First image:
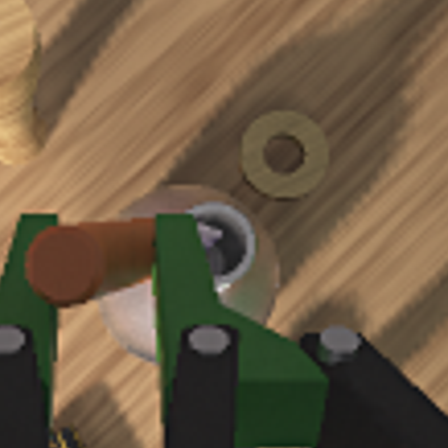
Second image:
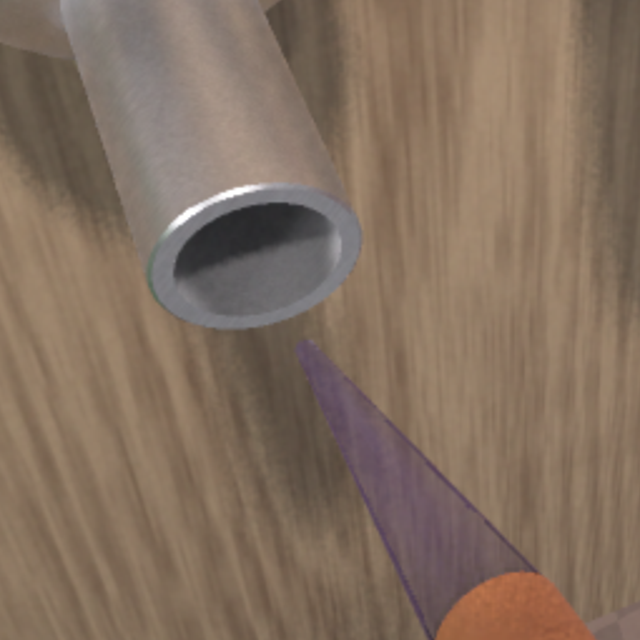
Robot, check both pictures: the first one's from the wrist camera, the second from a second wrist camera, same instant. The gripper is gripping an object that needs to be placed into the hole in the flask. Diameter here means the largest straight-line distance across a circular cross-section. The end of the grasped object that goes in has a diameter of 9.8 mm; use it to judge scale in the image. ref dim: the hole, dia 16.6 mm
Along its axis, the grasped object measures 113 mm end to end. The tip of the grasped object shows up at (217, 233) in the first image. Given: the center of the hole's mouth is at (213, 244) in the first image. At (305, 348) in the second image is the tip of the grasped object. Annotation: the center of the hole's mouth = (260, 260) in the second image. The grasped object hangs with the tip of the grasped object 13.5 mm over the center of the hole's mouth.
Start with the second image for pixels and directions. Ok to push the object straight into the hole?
No. Tilt the object's tail end 6° left and 18° away from the camera, pivoting on its leading end. Then slide it straight in.
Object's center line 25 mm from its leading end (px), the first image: (197, 238)
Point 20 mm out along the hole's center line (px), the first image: (223, 232)
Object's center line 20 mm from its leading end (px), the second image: (372, 445)
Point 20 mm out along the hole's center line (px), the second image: (313, 397)
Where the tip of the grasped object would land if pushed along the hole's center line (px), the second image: (269, 258)
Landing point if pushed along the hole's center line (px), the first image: (211, 241)

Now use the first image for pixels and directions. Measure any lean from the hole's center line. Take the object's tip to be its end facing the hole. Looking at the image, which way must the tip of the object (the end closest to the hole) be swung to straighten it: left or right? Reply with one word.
left

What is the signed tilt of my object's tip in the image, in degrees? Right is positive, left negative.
16°
